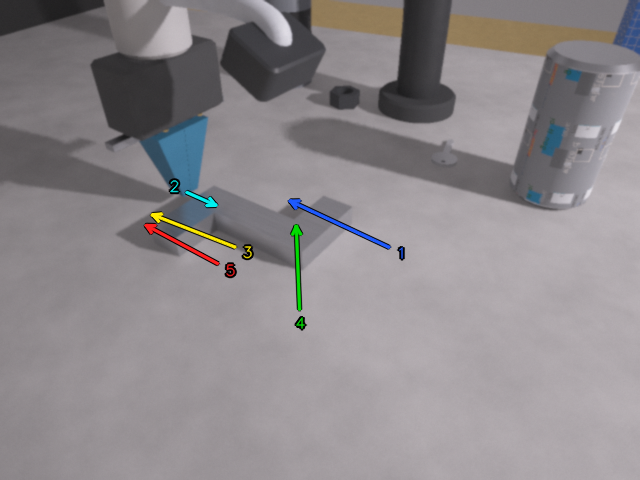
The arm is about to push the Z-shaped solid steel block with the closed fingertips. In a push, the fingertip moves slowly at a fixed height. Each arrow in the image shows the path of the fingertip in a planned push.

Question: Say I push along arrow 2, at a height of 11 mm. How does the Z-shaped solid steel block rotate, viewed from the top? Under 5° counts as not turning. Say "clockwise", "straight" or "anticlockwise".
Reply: straight
